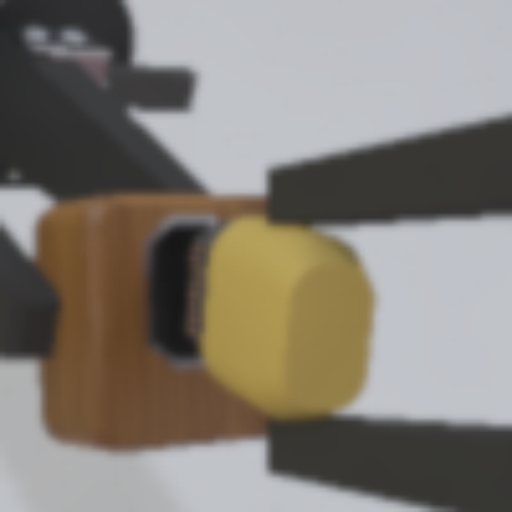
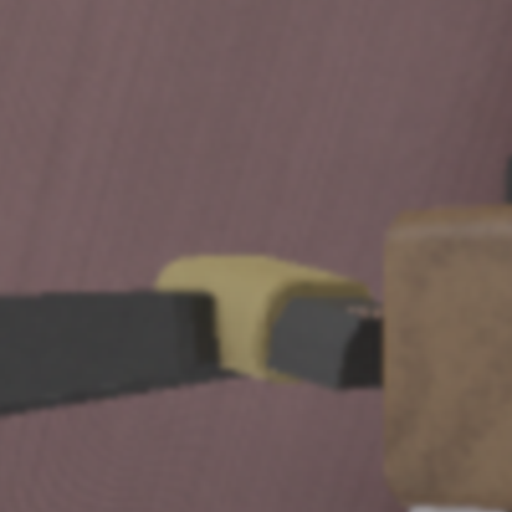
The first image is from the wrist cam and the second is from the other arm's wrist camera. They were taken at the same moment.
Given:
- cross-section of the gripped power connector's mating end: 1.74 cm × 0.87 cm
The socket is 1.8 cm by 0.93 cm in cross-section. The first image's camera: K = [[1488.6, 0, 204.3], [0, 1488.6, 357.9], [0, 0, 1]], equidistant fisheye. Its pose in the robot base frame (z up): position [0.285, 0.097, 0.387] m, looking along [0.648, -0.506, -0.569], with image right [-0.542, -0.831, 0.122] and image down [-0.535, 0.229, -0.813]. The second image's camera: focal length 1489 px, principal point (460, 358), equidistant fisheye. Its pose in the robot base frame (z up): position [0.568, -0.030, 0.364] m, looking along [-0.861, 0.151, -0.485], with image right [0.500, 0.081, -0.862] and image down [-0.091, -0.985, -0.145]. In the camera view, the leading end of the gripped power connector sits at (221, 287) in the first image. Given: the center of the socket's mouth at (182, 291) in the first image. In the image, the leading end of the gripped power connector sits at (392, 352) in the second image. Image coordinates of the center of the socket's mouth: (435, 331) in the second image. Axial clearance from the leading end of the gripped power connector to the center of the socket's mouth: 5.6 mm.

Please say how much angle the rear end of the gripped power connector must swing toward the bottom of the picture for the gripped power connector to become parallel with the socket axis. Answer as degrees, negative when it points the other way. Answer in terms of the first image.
-10

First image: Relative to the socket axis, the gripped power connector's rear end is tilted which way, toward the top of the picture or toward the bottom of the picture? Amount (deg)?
down, 10°

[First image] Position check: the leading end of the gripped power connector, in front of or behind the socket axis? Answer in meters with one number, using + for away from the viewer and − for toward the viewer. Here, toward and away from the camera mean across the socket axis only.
0.0025

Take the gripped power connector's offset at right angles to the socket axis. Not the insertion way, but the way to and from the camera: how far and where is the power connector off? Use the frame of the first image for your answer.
2.5 mm too far from the camera

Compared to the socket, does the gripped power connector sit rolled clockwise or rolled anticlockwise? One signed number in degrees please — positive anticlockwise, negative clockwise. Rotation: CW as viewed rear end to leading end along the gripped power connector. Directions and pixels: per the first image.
-3

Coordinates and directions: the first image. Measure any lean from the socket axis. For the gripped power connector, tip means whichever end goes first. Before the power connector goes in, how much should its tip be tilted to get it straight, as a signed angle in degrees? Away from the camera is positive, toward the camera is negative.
-13°

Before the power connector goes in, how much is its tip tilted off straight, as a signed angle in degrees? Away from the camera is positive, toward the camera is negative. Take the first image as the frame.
+13°

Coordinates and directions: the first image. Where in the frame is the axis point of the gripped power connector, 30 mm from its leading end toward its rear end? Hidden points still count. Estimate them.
(313, 330)

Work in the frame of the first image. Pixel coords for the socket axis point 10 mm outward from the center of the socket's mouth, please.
(223, 290)

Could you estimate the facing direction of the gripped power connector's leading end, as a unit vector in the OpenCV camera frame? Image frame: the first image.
[-0.33, -0.20, 0.92]

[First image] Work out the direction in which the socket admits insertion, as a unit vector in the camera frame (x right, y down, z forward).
[-0.52, -0.02, 0.85]

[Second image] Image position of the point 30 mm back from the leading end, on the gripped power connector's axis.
(223, 303)

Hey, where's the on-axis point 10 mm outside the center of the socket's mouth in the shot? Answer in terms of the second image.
(362, 331)

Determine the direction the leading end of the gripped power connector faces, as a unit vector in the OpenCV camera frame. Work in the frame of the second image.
[0.77, 0.22, -0.60]

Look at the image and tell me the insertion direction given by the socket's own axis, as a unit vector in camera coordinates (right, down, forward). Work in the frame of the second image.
[0.88, 0.00, -0.47]

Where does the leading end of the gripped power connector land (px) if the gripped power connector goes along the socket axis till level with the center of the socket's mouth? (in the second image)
(434, 352)

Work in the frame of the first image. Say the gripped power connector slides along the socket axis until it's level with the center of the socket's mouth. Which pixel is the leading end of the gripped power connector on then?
(198, 288)

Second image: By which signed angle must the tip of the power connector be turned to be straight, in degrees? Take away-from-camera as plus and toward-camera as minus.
+10°

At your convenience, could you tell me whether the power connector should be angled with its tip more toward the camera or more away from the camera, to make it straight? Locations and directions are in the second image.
Away

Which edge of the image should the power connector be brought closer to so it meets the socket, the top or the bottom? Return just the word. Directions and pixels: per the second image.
top

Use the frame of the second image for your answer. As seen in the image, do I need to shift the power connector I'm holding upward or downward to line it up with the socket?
upward
